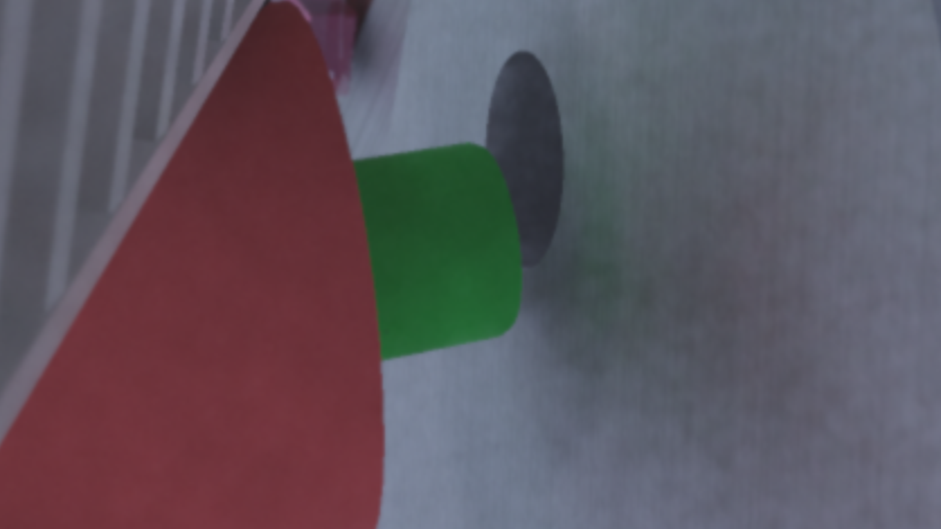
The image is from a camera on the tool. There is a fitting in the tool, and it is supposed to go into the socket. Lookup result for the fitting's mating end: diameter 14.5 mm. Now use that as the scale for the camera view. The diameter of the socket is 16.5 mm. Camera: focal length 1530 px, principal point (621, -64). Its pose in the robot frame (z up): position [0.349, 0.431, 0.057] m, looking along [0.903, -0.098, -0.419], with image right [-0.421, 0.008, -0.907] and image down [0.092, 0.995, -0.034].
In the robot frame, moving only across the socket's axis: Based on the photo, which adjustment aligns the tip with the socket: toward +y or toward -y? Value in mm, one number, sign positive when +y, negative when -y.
-5.7

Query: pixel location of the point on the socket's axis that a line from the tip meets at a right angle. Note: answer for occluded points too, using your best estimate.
(487, 159)

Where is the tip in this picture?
(490, 237)

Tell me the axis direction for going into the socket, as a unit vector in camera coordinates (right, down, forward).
[0.91, 0.03, 0.42]

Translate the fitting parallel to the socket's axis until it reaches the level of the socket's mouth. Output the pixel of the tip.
(525, 235)

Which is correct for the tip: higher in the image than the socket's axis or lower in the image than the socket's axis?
Lower

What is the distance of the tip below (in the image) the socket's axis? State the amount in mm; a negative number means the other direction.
5.8

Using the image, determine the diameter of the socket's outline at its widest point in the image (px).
218

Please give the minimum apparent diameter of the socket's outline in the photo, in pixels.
78

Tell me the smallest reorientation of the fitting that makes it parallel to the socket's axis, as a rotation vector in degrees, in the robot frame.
[7, -3, 0]

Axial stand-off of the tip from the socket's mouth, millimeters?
2.7 mm

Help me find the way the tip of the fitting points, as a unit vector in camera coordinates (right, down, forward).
[0.92, -0.10, 0.39]

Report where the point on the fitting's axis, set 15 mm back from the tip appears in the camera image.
(289, 273)

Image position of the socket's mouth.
(522, 158)

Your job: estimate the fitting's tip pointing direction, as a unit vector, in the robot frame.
[-0.05, -0.12, -0.99]

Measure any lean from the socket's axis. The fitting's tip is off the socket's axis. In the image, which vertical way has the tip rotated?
Up

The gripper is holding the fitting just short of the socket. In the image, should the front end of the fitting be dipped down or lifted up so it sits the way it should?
down

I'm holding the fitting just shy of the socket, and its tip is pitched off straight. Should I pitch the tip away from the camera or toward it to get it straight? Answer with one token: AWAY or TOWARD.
AWAY

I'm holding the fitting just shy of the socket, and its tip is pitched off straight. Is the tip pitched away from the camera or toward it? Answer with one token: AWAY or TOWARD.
TOWARD
